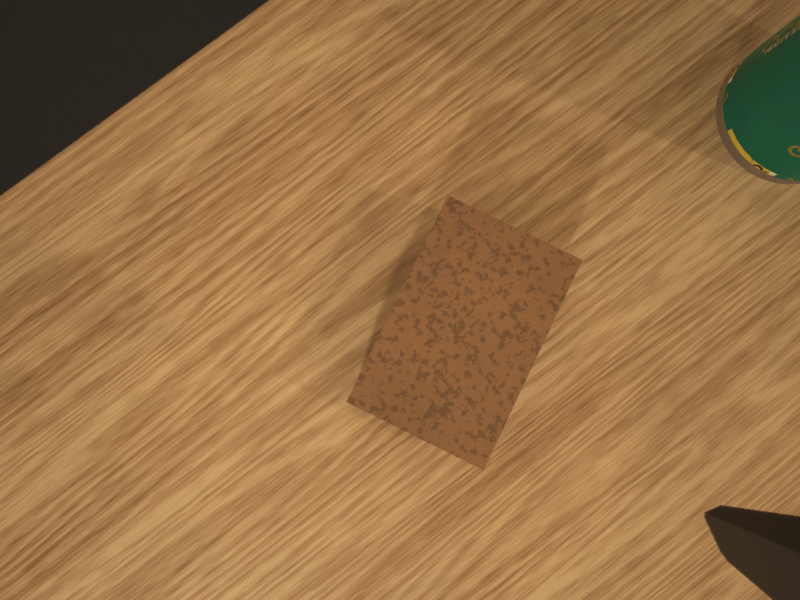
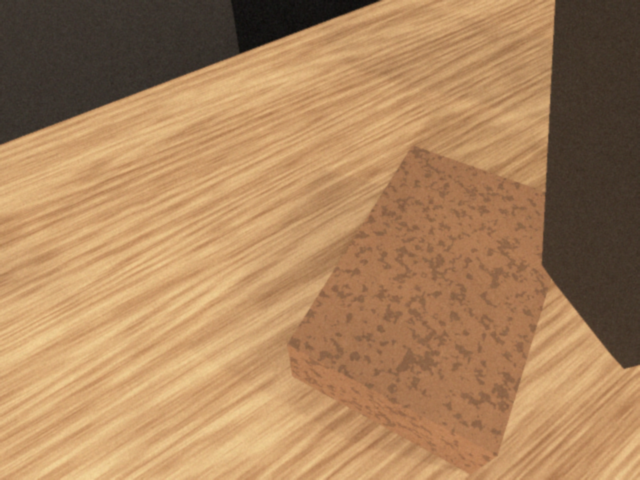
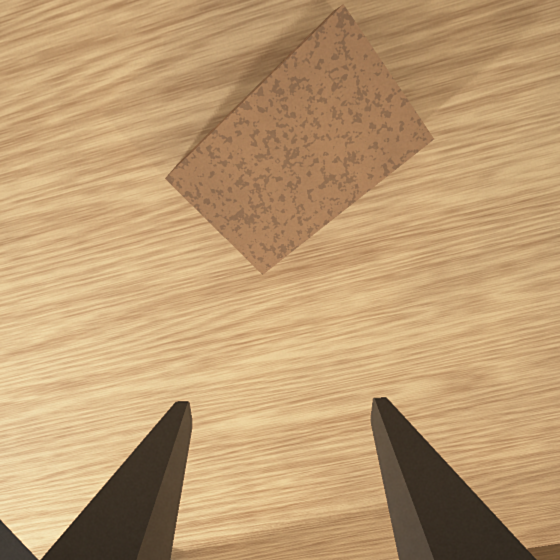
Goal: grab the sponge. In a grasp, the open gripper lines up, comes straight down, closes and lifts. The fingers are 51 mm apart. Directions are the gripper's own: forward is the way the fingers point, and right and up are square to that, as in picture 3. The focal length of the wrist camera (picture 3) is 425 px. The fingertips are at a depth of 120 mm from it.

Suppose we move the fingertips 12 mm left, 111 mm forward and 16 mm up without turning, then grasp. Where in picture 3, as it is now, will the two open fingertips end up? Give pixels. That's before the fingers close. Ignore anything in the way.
[201, 219] and [305, 217]

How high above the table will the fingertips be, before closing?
1 mm

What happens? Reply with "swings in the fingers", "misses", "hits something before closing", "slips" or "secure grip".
hits something before closing
